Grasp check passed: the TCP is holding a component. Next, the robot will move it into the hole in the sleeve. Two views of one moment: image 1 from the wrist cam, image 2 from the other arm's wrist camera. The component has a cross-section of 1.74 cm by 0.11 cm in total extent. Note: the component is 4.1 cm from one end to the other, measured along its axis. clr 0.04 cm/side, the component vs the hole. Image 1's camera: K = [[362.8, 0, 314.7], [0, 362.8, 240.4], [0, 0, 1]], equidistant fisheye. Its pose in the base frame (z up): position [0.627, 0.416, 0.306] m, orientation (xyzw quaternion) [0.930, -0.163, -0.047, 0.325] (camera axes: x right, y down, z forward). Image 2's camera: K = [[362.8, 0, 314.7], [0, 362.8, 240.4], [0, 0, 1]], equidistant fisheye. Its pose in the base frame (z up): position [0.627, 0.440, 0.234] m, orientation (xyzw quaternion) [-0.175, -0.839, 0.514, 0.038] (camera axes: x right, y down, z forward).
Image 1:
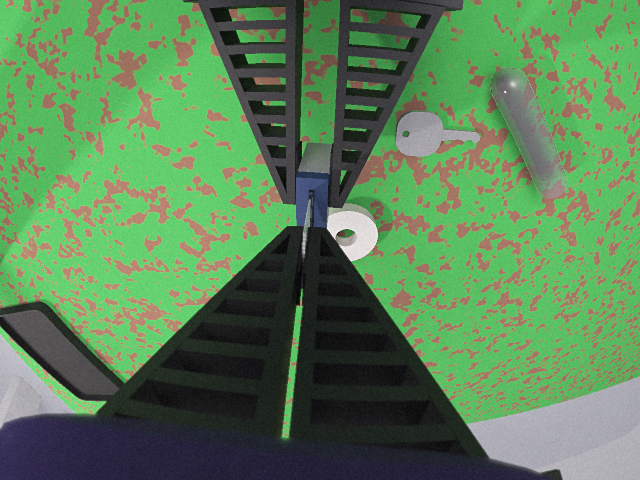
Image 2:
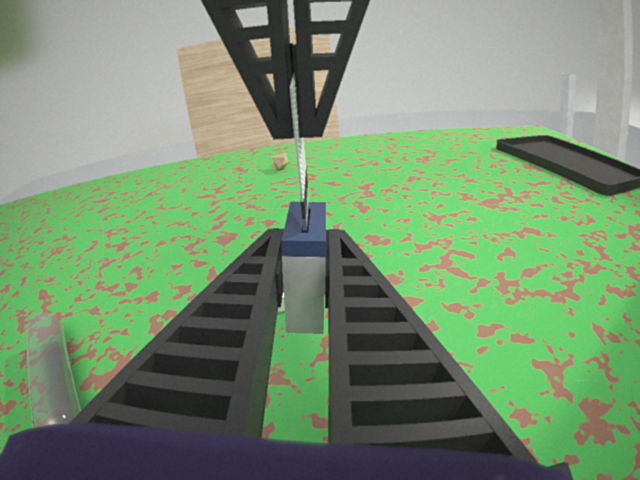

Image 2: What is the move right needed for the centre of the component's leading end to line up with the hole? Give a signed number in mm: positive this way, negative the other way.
0
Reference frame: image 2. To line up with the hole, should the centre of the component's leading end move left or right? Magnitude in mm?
0 mm
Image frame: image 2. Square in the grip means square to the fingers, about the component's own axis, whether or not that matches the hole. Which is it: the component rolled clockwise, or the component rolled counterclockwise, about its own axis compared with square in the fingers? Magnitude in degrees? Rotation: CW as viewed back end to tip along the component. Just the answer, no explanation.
0°
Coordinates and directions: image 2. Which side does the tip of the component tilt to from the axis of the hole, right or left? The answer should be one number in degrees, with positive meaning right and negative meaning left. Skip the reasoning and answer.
4
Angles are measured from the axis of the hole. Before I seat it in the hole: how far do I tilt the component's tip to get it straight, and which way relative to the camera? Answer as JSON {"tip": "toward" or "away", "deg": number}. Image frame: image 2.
{"tip": "toward", "deg": 15}
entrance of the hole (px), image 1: (311, 210)
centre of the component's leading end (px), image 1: (310, 213)
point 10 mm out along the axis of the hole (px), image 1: (308, 225)
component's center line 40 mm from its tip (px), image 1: (303, 260)
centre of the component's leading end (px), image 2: (306, 210)
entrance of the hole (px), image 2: (306, 219)
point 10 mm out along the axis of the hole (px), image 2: (305, 187)
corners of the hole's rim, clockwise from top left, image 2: (304, 207), (310, 207), (308, 232), (301, 232)
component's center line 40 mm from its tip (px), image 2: (294, 81)
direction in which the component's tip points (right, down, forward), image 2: [0.06, 0.73, 0.68]
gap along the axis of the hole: 3 mm
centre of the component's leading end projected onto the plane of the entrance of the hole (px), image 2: (306, 219)
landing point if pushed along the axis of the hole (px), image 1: (311, 209)
